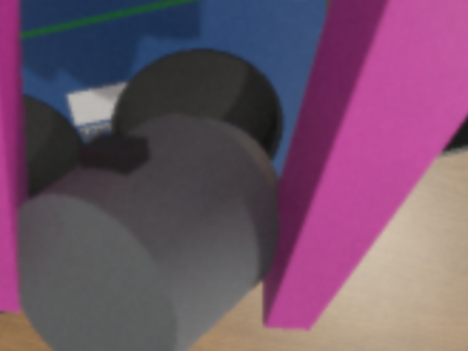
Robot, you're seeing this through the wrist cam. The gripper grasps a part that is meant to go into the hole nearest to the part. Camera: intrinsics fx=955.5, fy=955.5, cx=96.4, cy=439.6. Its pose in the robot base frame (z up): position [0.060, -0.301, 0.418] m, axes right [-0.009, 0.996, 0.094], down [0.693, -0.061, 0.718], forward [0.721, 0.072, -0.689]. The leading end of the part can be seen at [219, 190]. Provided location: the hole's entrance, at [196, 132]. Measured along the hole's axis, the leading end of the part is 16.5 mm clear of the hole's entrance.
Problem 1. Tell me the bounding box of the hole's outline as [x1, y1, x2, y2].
[116, 55, 277, 200]

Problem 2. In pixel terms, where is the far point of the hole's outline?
[200, 199]

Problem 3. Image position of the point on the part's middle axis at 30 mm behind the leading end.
[103, 283]

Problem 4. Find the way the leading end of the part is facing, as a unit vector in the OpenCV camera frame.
[0.61, -0.57, 0.55]

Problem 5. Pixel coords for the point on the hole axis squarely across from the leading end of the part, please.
[198, 188]

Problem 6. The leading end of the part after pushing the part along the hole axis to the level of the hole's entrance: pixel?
[215, 133]

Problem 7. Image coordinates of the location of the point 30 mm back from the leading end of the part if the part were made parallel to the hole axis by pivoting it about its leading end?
[227, 318]

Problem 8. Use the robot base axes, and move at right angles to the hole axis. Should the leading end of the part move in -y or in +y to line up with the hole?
-y

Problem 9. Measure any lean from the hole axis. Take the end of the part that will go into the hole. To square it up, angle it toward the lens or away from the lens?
Toward the lens

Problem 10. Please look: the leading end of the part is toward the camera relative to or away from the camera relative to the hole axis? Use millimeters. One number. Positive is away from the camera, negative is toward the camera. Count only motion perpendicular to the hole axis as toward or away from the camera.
0.6

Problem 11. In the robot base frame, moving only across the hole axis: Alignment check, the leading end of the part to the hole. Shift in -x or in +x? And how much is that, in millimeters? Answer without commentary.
-x, 0.1 mm

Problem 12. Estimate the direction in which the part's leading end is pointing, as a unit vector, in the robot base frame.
[-0.01, 0.68, -0.73]

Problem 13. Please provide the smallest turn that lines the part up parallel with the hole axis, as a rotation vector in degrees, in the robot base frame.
[-35, 1, 2]

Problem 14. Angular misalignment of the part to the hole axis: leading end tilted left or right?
right

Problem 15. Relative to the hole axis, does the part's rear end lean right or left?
left

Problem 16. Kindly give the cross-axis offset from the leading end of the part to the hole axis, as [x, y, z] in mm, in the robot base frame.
[-0.1, -3.2, -0.4]
